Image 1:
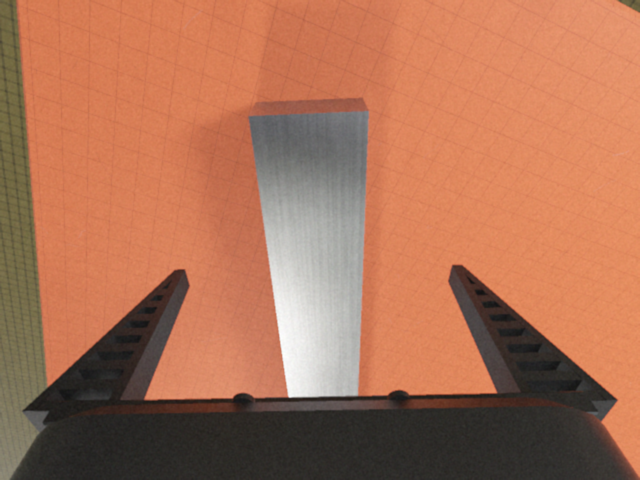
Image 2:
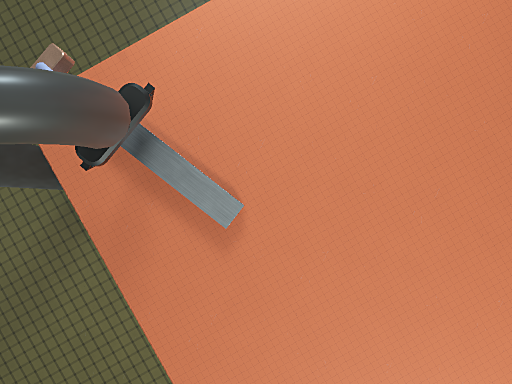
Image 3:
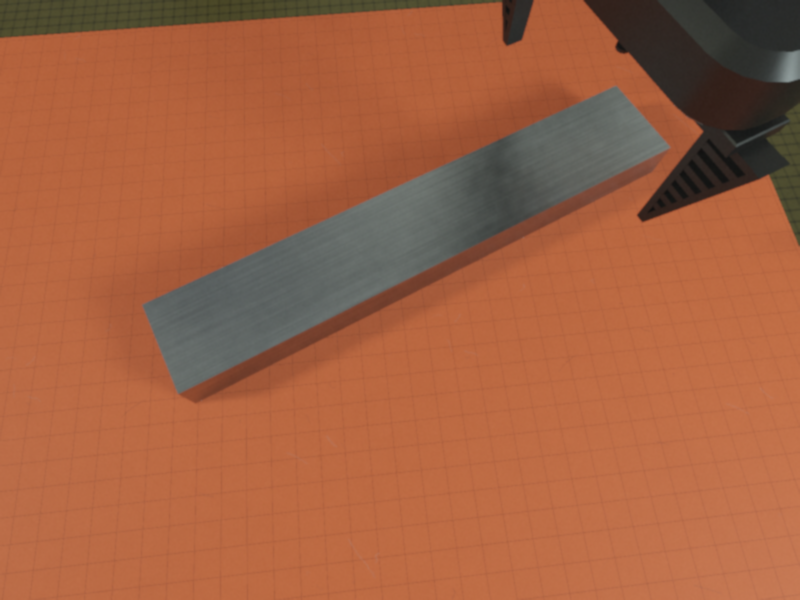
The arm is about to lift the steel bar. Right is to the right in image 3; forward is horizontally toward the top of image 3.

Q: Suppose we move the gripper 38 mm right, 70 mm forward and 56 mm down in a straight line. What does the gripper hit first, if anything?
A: The steel bar
